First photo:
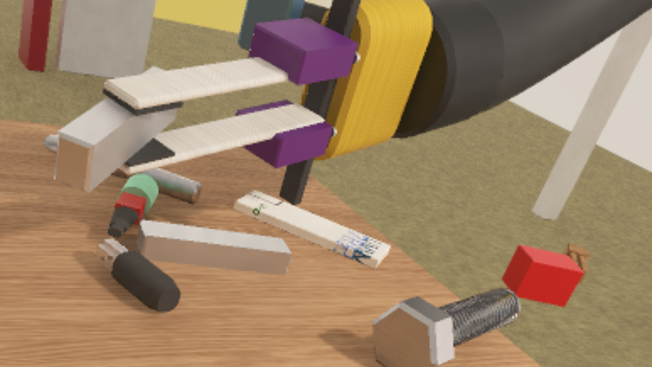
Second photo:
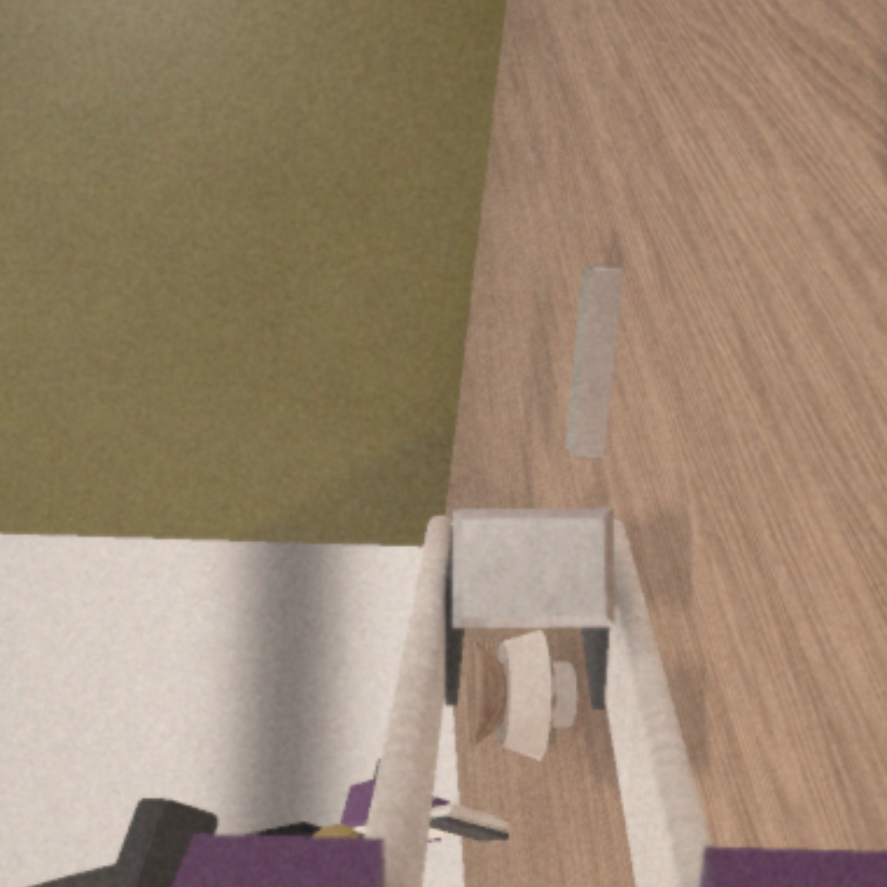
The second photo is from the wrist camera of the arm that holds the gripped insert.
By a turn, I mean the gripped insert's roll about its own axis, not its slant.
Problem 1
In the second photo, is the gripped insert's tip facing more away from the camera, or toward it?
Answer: Away
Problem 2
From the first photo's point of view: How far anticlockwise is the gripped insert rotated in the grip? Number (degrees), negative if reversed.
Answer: -2
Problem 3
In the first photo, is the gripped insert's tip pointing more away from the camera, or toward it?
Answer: Toward
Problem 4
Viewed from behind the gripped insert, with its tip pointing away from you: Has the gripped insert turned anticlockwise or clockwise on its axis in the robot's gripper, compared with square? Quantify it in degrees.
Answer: Anticlockwise, 2 degrees
